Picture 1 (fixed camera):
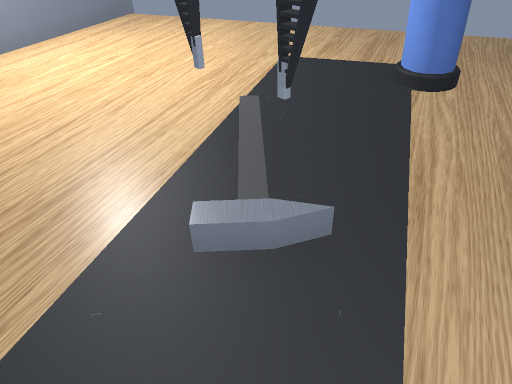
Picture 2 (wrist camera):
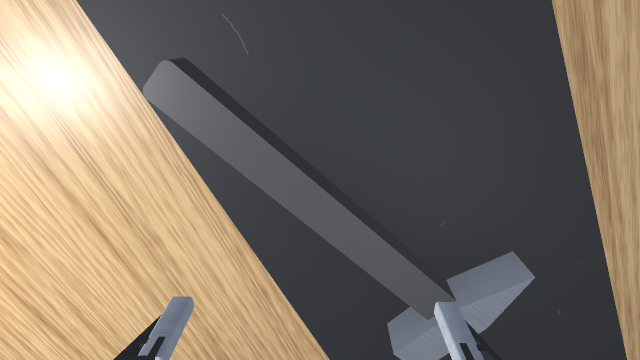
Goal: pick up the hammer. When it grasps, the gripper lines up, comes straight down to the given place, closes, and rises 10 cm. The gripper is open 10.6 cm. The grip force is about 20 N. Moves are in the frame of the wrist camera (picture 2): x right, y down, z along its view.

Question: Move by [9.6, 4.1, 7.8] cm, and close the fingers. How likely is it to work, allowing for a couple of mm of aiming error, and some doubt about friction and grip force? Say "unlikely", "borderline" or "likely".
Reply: borderline
